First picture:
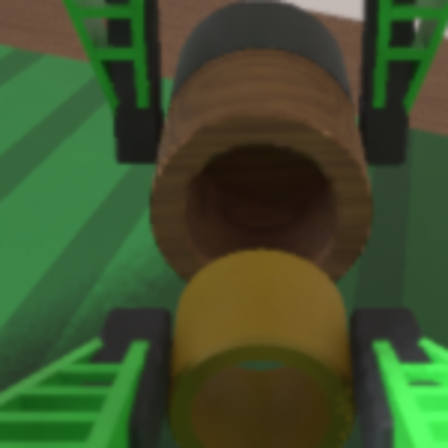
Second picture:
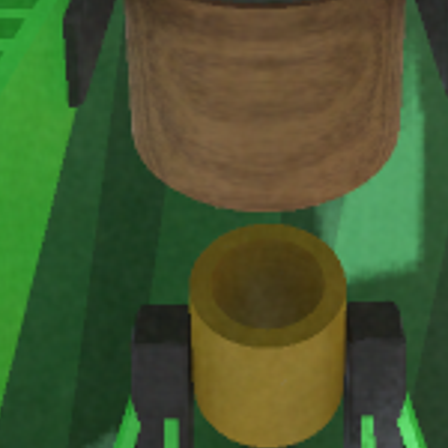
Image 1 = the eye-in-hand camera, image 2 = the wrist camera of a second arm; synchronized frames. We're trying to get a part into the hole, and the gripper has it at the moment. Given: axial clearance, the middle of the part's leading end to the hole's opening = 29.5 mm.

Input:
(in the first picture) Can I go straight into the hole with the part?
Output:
Yes. It's lined up and straight, so slide it straight in.
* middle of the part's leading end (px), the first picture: (261, 321)
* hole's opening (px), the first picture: (261, 216)
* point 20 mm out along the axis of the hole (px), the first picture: (261, 283)
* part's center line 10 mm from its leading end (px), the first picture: (261, 366)
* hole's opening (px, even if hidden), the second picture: (266, 118)
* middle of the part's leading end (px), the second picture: (267, 281)
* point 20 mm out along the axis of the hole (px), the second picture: (267, 231)
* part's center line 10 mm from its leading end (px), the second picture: (268, 332)
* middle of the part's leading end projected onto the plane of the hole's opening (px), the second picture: (266, 118)
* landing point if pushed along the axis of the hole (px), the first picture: (261, 216)

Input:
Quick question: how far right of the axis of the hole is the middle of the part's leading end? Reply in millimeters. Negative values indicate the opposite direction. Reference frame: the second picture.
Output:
0.0
